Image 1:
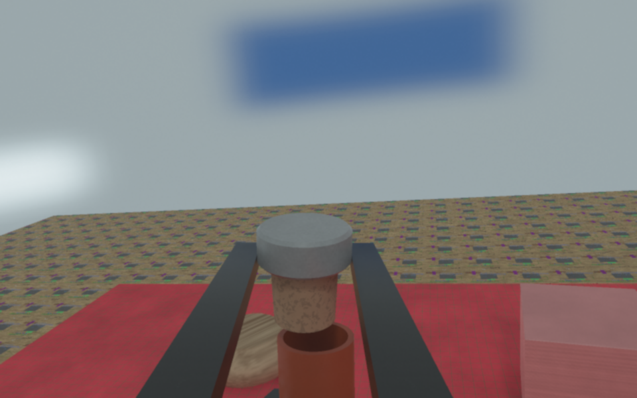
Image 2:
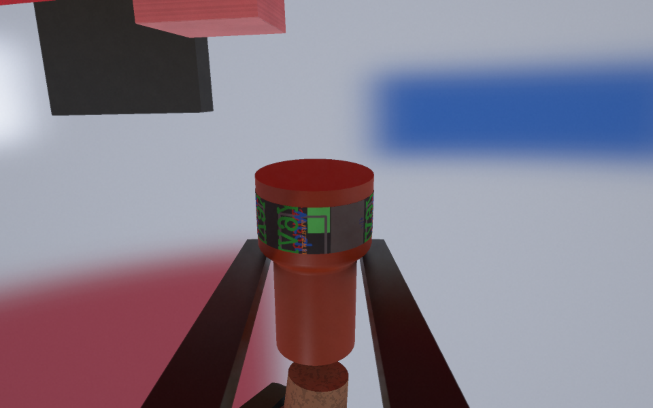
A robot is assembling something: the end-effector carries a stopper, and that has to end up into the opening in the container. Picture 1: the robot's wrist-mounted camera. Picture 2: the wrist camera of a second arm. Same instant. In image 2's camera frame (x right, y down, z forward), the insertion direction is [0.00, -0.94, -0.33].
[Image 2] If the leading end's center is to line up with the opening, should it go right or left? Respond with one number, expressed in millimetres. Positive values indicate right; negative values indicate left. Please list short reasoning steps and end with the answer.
Leading end at (318, 372), opening at (315, 340)
Gap along the axis ≈ 8.0 mm
Pushed straight in, it lands at (318, 349)
Its miss has a component of 2.7 px right
Scale that way ≈ 3.42 px/mm
Offset = 2.7 / 3.42 = 0.8 mm
Answer: -0.8
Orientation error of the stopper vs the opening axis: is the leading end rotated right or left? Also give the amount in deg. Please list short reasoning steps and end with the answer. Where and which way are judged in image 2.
Leading end at (318, 372)
10 mm back along its center line: (315, 402)
If it were straight, that would be at (318, 400)
The difference has a component of 2.8 px left
At about 3.34 px/mm, that's 2.8 / 3.34 = 0.8 mm
Its rear end leans asin(0.8 / 10) = 5° that way, so its leading end points right
Answer: Right, 5°
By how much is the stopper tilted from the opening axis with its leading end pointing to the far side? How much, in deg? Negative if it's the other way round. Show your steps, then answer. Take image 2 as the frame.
Leading end at (318, 372)
10 mm back along its center line: (315, 402)
If it were straight, that would be at (318, 400)
The difference has a component of 2.2 px to the near side
At about 2.42 px/mm, that's 2.2 / 2.42 = 0.9 mm
Its rear end leans asin(0.9 / 10) = 5° that way, so its leading end points to the far side
Answer: 5
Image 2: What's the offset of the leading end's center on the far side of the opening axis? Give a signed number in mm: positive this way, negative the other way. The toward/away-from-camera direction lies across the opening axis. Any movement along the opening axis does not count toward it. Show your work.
Image 2: leading end at (318, 372), opening at (315, 340)
Image 1: leading end at (304, 316), opening at (315, 336)
Let g be the gap along the axis, d the offset away from image 2's camera, and s the offset to the right in image 2
s ≈ 0.8 mm
In image 2 it looks 9.2 mm out along the axis: 0.81 g - 0.58 d = 9.2
In image 1 it looks 5.7 mm out along the axis: 0.9 g + 0.37 d + 0.22 s = 5.7
Solving: g = 8.0 mm, d = -4.6 mm
Answer: -4.6
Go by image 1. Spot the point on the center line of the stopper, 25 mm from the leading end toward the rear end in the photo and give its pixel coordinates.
(304, 235)
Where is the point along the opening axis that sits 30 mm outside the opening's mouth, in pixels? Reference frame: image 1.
(312, 239)
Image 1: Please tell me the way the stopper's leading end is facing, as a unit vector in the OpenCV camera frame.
[-0.01, 0.96, 0.28]
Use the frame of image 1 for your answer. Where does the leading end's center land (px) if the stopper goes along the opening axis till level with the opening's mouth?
(305, 341)
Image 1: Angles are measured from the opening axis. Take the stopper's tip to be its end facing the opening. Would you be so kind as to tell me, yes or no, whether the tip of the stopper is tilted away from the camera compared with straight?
Yes
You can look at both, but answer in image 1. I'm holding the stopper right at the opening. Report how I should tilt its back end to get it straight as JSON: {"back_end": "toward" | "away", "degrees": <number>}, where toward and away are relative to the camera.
{"back_end": "away", "degrees": 7}
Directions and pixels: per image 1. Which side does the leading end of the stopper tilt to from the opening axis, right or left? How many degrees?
Left, 1°
